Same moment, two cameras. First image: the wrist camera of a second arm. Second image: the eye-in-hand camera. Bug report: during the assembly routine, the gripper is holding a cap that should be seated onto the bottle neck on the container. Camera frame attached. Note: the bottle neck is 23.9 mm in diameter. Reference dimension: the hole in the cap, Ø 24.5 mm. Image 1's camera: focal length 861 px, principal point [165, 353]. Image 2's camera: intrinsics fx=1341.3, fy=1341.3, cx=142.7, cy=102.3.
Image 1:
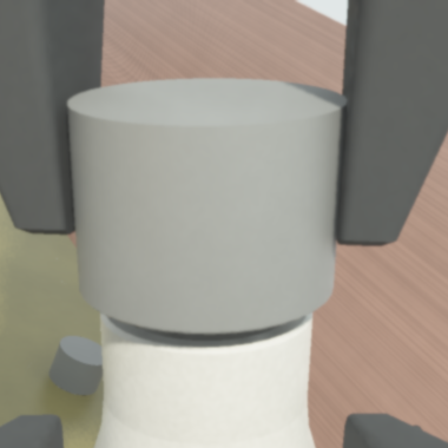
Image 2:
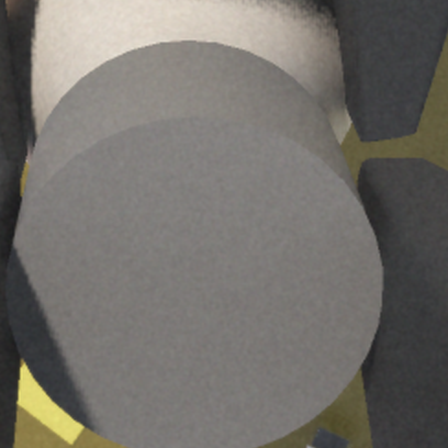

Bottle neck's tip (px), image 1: [205, 304]
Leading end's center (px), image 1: [205, 283]
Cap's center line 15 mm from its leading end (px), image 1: [205, 145]
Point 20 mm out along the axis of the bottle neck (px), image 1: [207, 124]
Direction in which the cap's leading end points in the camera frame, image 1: [0.02, 0.90, 0.43]
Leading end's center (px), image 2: [186, 192]
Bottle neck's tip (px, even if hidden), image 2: [186, 193]
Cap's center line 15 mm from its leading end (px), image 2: [192, 267]
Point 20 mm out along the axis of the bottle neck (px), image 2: [193, 296]
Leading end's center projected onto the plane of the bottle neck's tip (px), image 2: [185, 178]
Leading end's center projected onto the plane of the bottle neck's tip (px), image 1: [204, 309]
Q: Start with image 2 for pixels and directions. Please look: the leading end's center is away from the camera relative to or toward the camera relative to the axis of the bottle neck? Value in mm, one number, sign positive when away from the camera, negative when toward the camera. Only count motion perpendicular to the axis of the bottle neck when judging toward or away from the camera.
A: -1
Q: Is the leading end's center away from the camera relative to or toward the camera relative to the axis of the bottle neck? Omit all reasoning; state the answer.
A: Toward
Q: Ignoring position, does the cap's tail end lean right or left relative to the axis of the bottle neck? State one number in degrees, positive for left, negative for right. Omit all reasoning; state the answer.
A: -0.2
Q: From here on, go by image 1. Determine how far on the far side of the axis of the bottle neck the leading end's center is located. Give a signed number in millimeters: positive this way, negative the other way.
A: -1
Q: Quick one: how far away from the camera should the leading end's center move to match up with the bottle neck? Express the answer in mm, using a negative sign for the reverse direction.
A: 1
